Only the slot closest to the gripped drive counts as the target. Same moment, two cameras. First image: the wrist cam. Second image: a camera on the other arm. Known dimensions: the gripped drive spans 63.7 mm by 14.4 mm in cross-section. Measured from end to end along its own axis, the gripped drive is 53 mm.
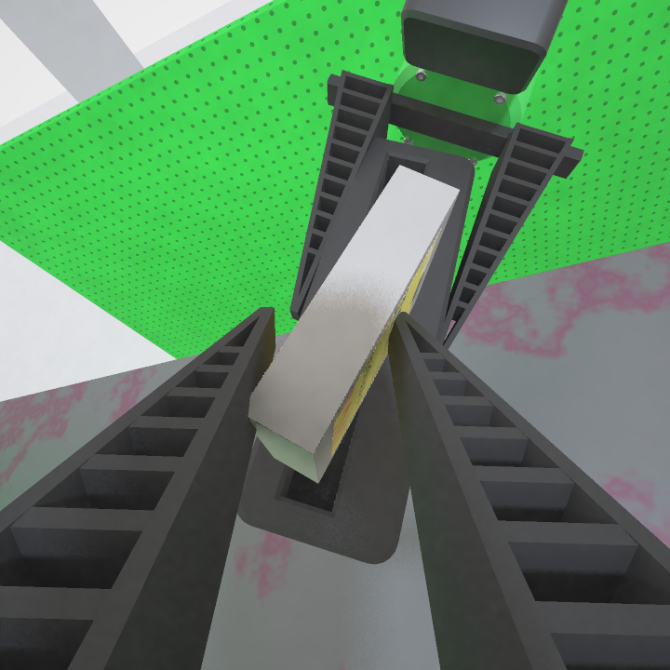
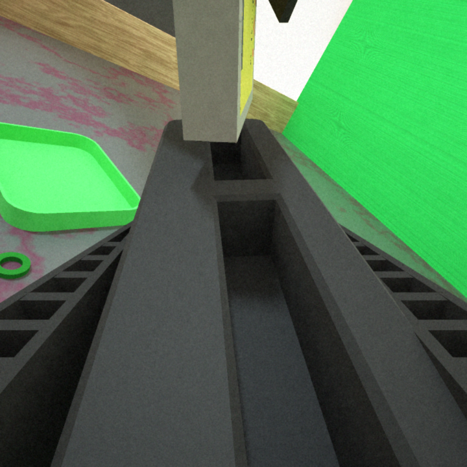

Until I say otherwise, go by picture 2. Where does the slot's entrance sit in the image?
(231, 144)
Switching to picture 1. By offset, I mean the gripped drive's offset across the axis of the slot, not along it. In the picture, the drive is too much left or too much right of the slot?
Too much right
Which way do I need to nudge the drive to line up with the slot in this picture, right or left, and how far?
Left, 3.2 mm
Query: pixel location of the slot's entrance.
(336, 400)
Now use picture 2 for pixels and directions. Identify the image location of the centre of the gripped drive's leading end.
(226, 114)
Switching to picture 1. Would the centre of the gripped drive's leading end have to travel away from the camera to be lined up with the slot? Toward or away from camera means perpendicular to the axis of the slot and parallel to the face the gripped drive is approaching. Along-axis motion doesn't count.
No
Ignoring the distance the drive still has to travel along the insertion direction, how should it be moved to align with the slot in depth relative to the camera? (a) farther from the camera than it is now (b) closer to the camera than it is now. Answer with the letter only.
b
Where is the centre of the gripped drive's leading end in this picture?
(349, 375)
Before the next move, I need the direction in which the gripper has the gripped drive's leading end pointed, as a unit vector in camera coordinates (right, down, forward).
[-0.02, 0.40, 0.92]
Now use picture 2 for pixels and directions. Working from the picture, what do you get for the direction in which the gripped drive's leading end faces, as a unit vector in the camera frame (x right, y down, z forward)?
[-0.01, 0.83, 0.56]
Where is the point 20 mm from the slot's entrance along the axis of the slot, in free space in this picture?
(231, 88)
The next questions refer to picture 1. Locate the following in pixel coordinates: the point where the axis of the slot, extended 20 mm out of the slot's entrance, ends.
(337, 381)
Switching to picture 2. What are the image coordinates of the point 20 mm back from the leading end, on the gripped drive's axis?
(226, 48)
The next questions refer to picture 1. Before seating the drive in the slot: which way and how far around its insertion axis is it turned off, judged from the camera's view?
clockwise 13°
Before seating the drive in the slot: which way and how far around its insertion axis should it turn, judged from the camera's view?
counterclockwise 13°
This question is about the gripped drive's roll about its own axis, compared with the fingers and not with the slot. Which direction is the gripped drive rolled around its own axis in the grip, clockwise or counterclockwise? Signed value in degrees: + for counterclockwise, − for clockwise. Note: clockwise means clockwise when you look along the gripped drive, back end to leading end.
-27
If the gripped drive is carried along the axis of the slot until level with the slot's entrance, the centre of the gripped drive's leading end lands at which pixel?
(347, 386)
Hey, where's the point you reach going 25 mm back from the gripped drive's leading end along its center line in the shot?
(354, 343)
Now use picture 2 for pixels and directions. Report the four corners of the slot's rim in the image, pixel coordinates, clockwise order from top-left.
(207, 123), (241, 122), (267, 177), (214, 178)
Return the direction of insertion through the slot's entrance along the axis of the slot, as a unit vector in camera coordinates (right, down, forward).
[-0.01, 0.83, 0.56]
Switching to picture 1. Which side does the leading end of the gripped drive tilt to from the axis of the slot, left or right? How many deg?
0 degrees
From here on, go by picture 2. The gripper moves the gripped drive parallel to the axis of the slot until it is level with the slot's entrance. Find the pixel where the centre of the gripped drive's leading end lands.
(226, 148)
